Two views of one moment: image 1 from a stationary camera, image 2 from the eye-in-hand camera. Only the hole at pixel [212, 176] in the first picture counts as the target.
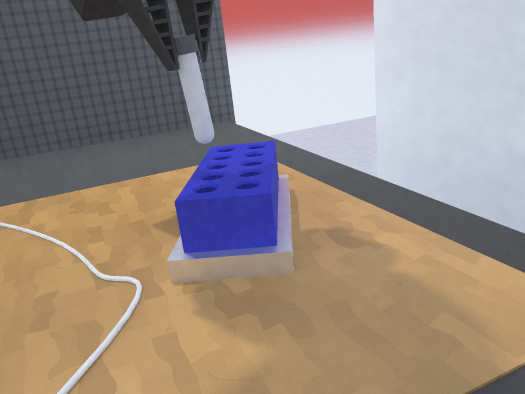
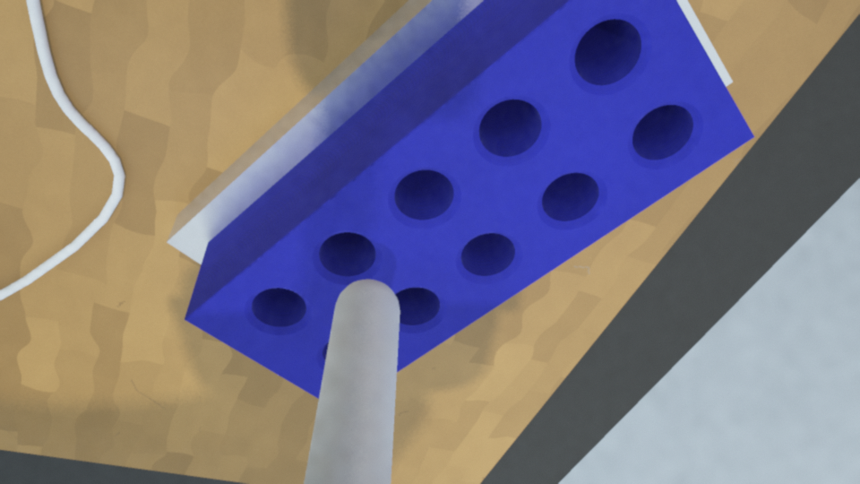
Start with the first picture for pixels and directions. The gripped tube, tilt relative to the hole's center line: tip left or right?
Right
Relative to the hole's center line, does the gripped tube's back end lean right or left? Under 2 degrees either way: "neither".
Left
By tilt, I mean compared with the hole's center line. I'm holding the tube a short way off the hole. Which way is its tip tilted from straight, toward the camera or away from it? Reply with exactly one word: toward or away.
away
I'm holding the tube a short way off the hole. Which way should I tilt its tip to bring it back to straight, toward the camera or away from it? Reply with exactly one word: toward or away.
toward
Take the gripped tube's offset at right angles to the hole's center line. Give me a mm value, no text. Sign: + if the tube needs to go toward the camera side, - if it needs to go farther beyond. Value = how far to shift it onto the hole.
9.4
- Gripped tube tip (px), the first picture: [206, 143]
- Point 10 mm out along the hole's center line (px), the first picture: [210, 161]
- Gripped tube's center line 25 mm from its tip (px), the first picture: [197, 106]
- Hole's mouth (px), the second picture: [347, 258]
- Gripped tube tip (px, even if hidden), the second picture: [369, 290]
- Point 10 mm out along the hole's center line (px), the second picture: [347, 285]
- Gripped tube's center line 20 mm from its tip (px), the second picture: [361, 360]
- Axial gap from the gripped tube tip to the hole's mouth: 20.8 mm
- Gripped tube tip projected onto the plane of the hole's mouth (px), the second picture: [368, 233]
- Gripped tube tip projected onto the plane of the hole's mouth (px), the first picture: [211, 172]
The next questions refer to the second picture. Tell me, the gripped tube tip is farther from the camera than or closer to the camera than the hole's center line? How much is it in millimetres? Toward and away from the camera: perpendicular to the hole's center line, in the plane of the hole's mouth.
7.9 mm closer
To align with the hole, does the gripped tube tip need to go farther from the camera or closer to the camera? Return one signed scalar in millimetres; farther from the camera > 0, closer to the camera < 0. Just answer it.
+7.9
